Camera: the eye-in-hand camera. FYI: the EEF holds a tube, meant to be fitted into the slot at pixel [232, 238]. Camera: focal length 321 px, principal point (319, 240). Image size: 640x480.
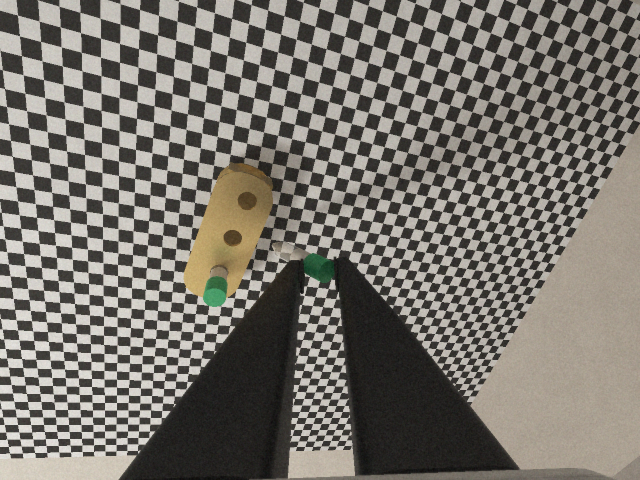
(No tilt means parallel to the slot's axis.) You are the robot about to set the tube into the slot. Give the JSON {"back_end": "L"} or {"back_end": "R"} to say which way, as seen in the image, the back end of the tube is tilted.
{"back_end": "R"}

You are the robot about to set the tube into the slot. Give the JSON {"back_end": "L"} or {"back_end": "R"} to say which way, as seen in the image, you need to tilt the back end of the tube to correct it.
{"back_end": "L"}

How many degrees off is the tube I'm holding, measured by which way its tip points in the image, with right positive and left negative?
-30.6°

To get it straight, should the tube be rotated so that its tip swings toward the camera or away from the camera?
Toward the camera

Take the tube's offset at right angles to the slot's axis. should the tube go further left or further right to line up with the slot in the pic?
further left

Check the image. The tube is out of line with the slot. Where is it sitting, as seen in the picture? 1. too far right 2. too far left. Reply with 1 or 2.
1

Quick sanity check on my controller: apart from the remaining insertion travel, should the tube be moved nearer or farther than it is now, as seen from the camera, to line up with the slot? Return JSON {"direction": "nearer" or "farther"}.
{"direction": "nearer"}

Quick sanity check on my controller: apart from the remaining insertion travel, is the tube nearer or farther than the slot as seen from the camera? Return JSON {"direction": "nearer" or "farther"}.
{"direction": "farther"}

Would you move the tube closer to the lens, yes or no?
Yes
